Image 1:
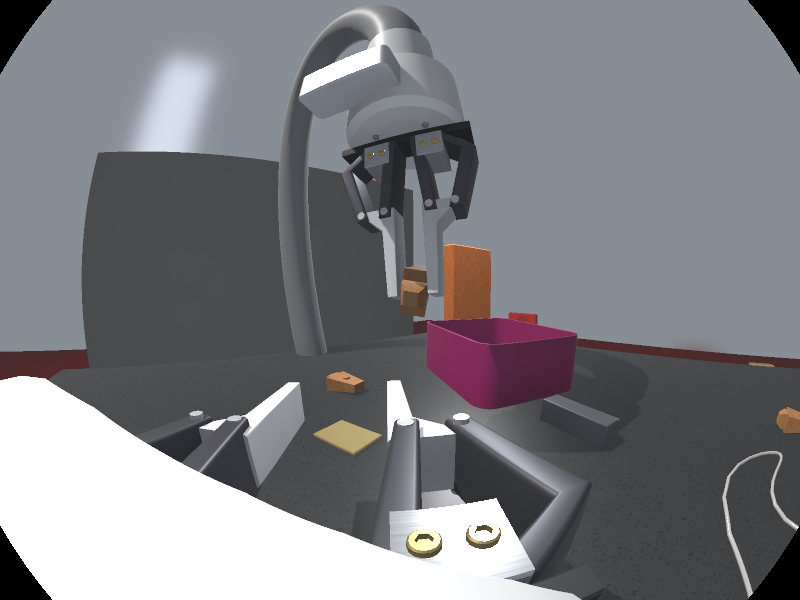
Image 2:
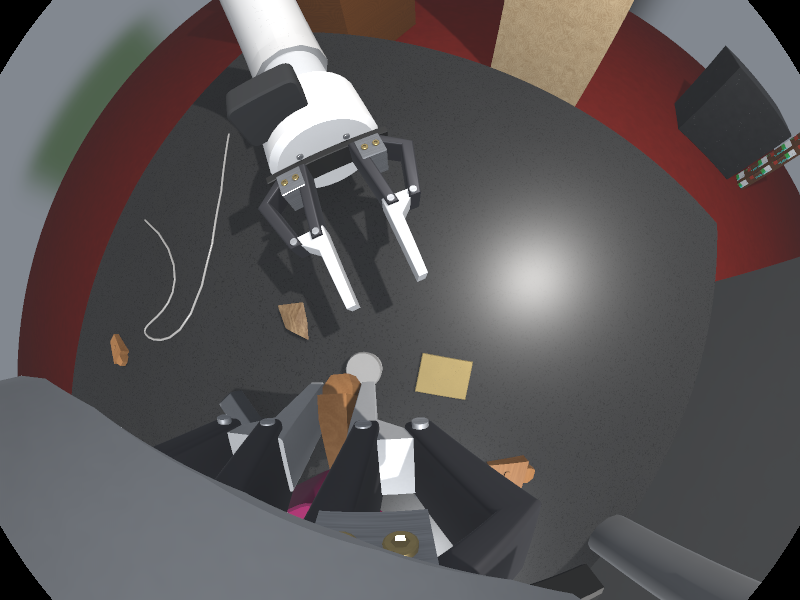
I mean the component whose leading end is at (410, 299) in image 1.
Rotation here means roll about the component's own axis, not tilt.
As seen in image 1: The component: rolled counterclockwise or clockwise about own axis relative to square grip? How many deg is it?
clockwise, 16 degrees
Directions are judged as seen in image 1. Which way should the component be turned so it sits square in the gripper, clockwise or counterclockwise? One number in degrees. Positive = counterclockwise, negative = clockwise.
16
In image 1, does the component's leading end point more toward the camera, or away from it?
toward
